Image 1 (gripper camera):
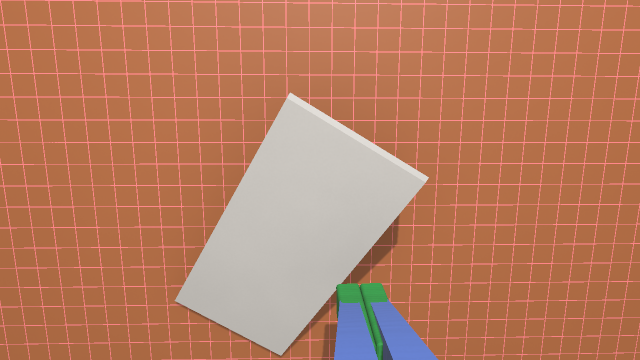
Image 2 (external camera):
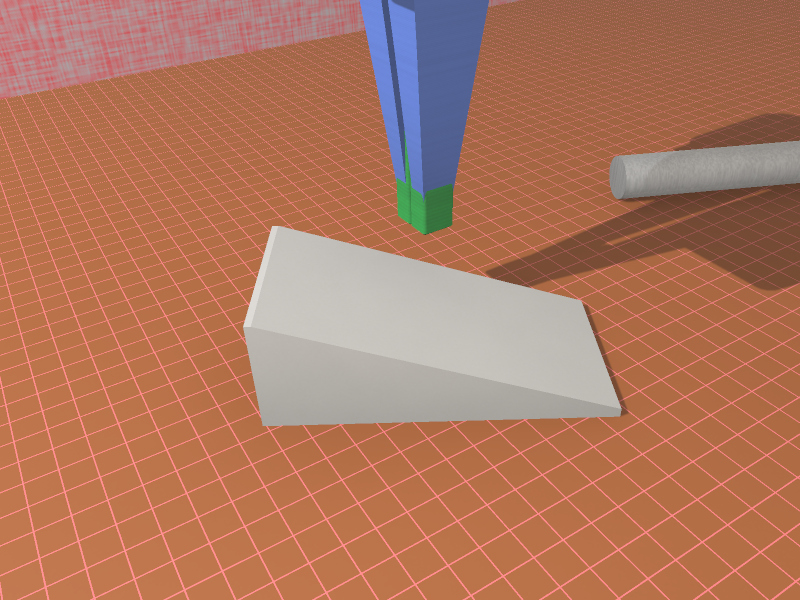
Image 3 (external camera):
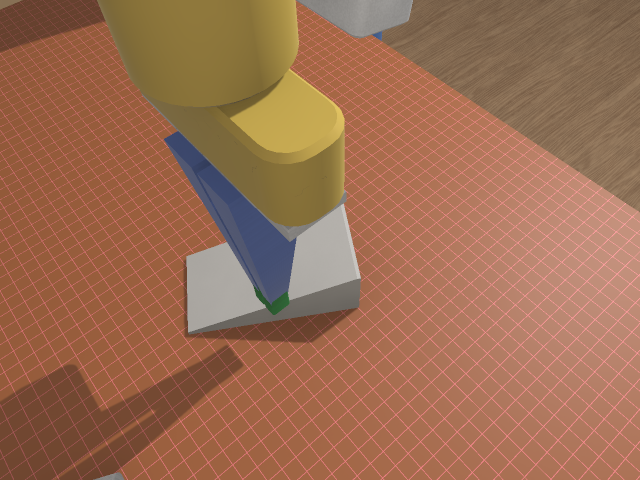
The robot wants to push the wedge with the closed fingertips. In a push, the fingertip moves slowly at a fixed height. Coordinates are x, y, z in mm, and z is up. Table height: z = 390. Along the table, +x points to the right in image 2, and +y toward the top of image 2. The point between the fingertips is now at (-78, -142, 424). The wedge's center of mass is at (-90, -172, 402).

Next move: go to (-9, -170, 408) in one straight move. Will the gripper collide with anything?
No
